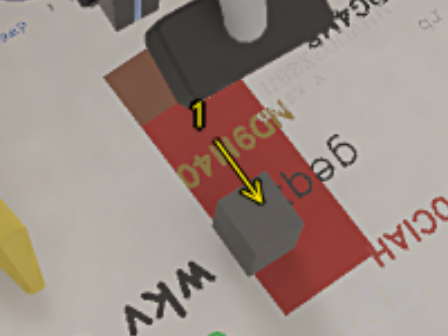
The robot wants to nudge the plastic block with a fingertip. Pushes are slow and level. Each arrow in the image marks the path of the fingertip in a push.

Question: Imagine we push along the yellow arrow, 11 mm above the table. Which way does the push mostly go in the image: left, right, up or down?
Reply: down

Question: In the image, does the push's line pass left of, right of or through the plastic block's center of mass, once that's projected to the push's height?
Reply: Right of it

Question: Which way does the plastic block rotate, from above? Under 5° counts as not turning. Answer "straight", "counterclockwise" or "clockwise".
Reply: clockwise
